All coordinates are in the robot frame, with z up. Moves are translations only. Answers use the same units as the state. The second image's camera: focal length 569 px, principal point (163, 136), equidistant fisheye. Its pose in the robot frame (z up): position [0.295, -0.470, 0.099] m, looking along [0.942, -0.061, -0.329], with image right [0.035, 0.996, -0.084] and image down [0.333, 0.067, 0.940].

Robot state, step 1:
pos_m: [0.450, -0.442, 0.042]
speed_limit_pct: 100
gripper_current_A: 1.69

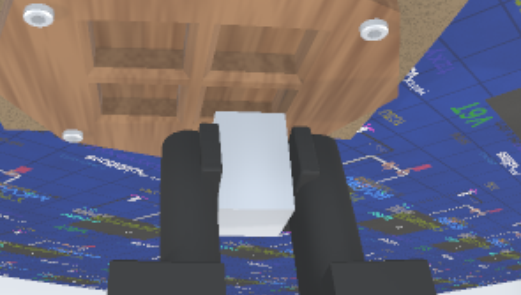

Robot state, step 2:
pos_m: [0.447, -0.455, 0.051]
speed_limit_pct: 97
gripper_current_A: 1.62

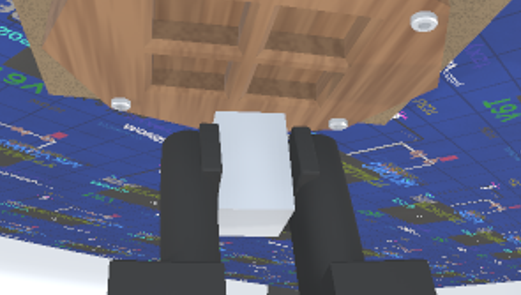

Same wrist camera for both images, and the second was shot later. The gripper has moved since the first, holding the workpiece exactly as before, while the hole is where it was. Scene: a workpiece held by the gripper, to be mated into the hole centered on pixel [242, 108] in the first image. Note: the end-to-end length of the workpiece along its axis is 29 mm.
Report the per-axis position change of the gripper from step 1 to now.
[-0.003, -0.013, 0.009]
